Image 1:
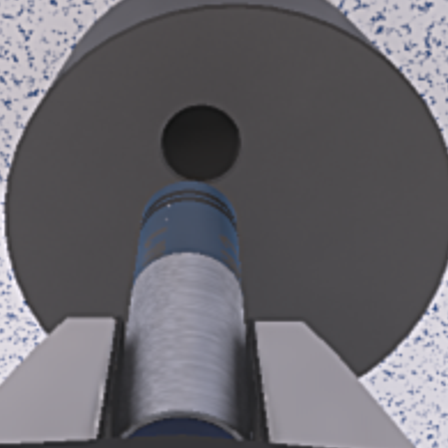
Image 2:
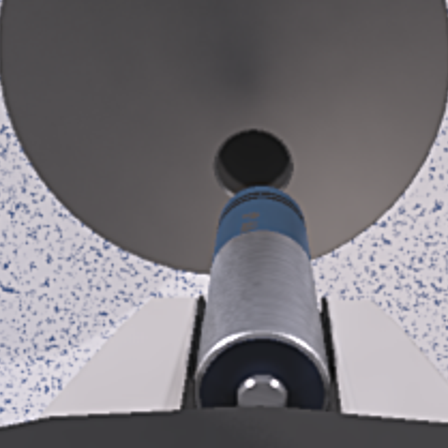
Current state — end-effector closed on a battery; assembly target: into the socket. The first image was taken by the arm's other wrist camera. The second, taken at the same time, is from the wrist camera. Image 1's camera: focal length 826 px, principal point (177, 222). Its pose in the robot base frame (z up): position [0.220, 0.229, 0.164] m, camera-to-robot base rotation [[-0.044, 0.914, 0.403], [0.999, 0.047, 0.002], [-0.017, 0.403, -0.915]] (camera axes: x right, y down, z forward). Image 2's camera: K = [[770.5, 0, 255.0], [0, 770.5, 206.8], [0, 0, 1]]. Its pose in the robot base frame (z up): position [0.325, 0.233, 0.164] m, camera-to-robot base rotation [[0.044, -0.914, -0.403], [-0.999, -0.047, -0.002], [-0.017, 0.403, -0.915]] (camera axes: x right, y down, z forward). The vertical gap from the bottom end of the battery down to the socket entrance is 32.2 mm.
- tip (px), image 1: (189, 222)
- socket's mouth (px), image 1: (200, 144)
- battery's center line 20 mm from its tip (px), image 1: (186, 296)
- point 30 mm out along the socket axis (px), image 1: (202, 206)
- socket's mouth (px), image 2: (253, 167)
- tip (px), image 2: (261, 227)
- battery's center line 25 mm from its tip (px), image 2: (261, 291)
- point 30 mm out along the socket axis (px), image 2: (249, 230)
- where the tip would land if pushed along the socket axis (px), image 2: (263, 159)
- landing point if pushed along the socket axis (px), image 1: (189, 153)

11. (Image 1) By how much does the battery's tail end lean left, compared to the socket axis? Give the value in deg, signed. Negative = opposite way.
1

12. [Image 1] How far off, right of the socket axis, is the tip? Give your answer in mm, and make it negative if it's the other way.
-2

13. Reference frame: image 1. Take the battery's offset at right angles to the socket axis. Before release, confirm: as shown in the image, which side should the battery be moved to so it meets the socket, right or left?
Right

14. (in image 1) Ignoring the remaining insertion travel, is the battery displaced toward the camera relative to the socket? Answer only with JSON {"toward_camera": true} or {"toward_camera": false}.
{"toward_camera": false}

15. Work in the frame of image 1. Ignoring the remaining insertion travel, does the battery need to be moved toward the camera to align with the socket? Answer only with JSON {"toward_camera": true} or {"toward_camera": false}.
{"toward_camera": true}

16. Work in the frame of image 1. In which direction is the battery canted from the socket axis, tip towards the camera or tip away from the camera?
towards

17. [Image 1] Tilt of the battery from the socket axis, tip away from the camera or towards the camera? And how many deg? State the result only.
5 deg towards

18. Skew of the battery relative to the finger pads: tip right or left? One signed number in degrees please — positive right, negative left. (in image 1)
1
